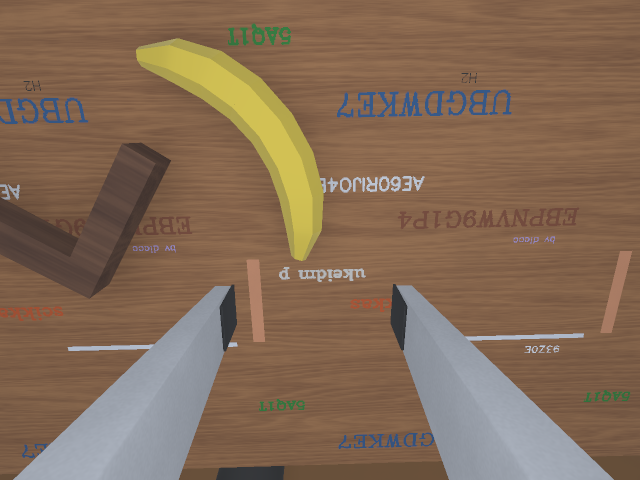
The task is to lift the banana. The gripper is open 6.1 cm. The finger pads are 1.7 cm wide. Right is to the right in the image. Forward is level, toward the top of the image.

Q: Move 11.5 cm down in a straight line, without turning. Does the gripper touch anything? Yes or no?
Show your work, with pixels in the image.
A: Path of the gripper's tip: (313, 304) to (313, 228)
Height above the table: 14.2 cm to 2.7 cm
Nothing is in the way.
Answer: No
